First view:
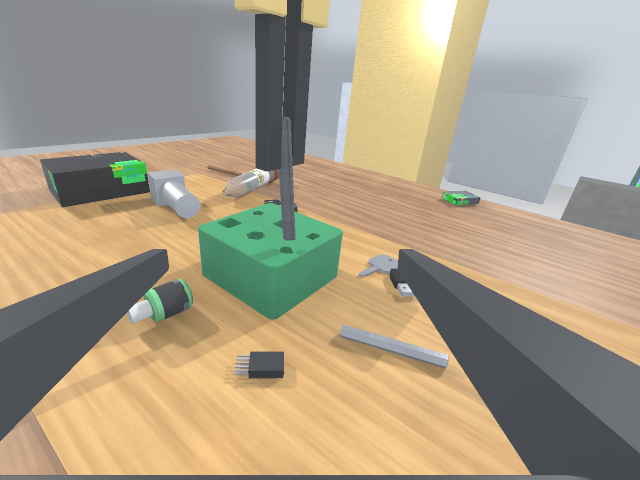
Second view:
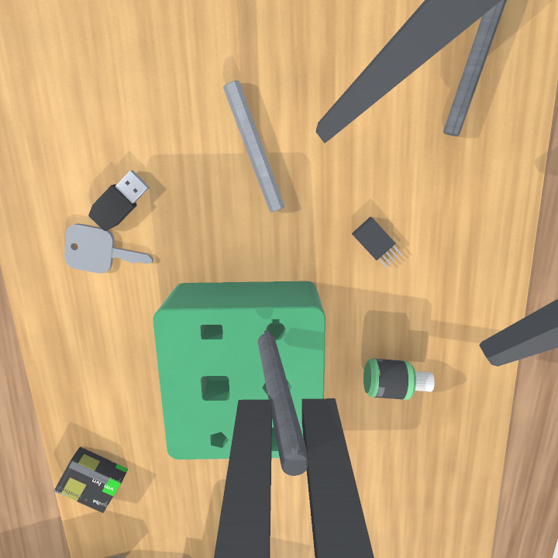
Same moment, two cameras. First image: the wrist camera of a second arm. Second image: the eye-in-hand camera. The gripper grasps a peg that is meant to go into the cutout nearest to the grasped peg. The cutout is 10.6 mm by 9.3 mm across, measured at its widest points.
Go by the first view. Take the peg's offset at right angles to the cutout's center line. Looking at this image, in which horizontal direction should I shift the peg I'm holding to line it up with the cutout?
To the left.
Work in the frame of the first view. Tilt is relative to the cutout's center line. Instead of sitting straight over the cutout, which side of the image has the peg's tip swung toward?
Right
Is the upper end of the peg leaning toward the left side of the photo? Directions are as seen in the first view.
Yes
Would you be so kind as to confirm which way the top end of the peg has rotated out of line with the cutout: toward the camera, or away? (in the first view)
Toward
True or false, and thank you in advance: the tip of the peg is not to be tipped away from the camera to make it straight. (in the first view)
True
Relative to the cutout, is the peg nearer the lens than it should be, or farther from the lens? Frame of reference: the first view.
Farther
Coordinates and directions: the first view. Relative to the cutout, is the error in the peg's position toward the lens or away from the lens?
Away from the lens
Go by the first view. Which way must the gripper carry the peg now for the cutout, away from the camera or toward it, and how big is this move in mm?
Toward the camera, 4.5 mm.
